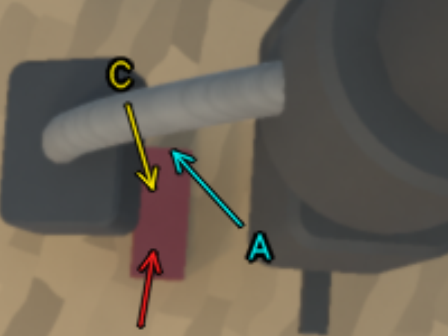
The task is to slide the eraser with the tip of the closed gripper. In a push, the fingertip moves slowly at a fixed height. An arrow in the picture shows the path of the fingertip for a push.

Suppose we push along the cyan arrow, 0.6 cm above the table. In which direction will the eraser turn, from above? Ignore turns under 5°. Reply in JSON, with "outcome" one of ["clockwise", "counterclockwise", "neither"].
{"outcome": "counterclockwise"}
